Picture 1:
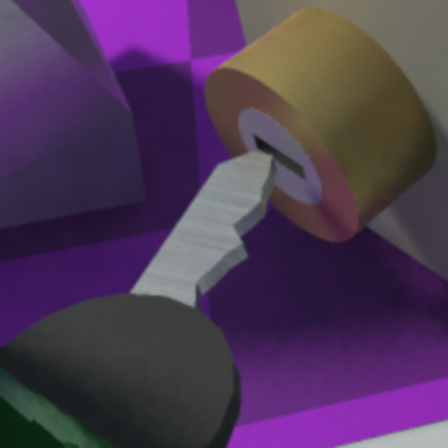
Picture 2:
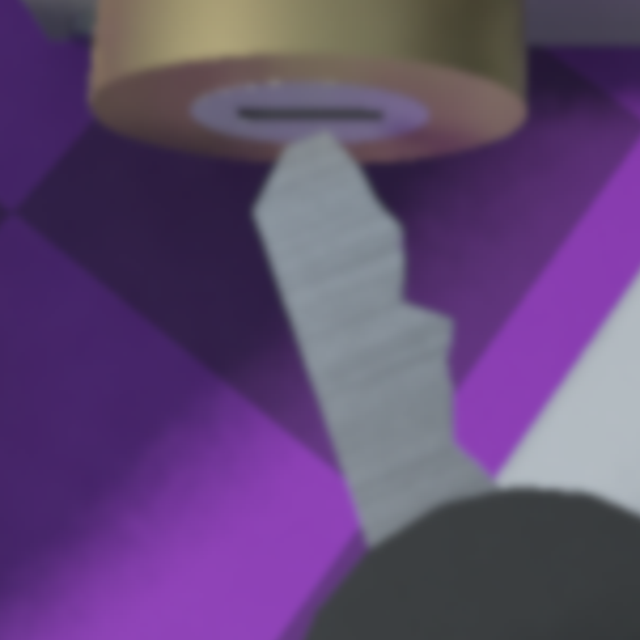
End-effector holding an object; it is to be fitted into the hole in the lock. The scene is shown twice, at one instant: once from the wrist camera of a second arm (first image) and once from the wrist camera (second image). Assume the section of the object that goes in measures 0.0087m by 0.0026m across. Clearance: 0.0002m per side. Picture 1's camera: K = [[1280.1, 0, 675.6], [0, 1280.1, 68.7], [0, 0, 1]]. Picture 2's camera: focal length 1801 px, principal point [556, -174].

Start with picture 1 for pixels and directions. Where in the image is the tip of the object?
[265, 160]
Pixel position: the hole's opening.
[279, 157]
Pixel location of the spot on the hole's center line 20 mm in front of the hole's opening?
[147, 259]
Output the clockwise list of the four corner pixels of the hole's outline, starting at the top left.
[253, 132], [303, 166], [307, 182], [257, 148]
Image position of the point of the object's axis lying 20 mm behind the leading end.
[181, 288]
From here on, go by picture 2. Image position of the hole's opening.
[310, 114]
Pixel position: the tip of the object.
[309, 143]
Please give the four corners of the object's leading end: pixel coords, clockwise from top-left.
[286, 146], [327, 130], [331, 140], [291, 155]
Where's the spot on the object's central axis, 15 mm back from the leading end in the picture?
[394, 379]
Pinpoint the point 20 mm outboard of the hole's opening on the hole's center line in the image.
[297, 452]
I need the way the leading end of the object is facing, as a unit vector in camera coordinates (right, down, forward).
[-0.38, -0.86, 0.35]
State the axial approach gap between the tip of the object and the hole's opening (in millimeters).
2.2
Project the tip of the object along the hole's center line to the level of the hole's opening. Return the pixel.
[311, 108]
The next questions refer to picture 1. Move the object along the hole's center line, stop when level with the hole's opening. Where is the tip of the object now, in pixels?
[278, 150]
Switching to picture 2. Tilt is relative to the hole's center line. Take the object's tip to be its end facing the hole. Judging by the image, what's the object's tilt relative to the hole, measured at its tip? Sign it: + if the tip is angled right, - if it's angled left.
-21°
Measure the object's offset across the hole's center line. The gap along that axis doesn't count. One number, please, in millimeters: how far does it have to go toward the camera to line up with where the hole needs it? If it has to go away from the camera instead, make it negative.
-1.4 mm
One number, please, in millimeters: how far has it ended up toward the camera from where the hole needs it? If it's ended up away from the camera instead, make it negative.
+1.4 mm
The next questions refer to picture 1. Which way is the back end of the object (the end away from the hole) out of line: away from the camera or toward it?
Toward it
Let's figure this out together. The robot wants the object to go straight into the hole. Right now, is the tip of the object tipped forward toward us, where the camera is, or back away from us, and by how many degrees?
Back away from us, 14 degrees.
